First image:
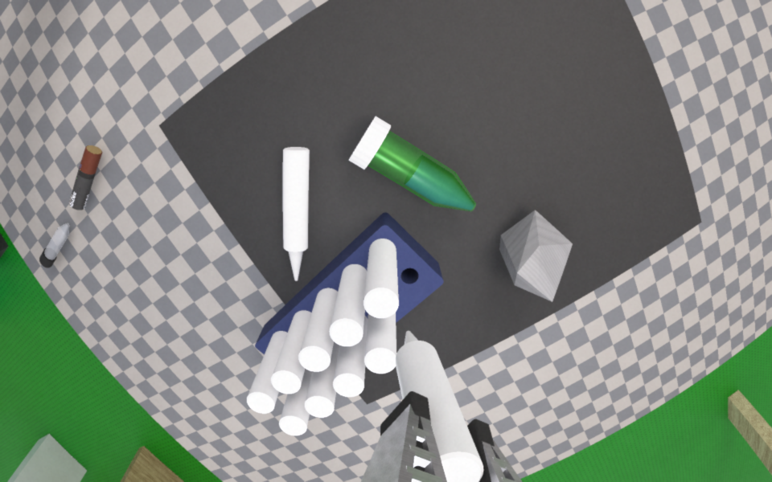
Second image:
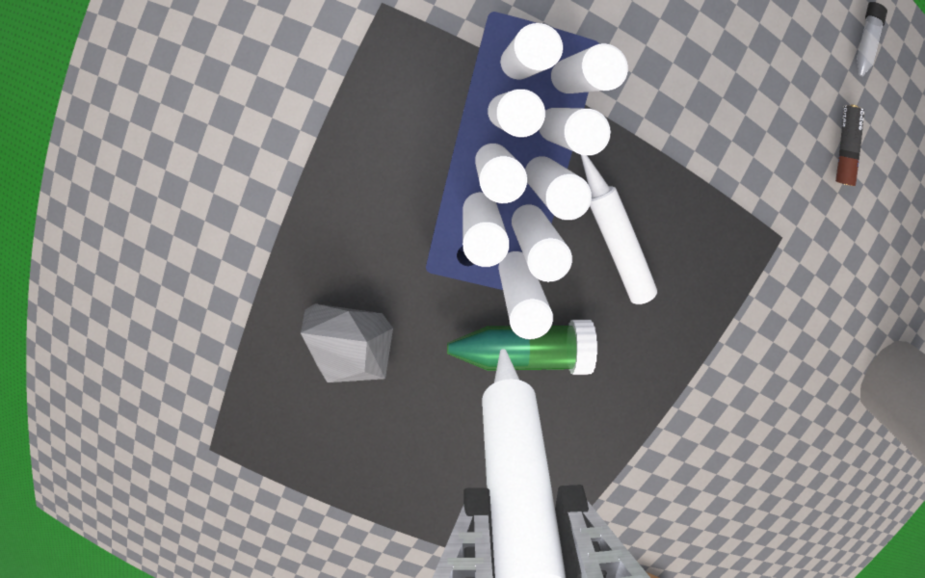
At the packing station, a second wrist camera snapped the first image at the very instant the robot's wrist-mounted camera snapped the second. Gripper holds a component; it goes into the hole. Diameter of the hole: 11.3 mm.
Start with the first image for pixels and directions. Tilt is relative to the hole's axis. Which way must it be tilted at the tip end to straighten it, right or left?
right

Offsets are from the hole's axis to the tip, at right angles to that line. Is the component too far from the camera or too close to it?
Too close to the camera, by 14.3 mm.

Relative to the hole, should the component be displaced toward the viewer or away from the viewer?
Away from the viewer

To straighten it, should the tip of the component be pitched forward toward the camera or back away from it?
The tip should be pitched forward toward the camera.
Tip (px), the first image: [408, 332]
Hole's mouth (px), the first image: [409, 276]
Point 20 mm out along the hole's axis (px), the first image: [411, 290]
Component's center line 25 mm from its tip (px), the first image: [416, 359]
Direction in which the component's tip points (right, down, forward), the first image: [-0.08, -0.22, 0.97]
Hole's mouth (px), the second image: [467, 255]
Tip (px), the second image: [503, 351]
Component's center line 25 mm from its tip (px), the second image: [508, 399]
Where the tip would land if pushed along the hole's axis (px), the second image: [490, 272]
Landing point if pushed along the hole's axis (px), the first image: [402, 256]

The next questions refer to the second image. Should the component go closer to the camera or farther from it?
Closer

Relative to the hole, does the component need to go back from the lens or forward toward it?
Forward toward the lens, 10.4 mm.
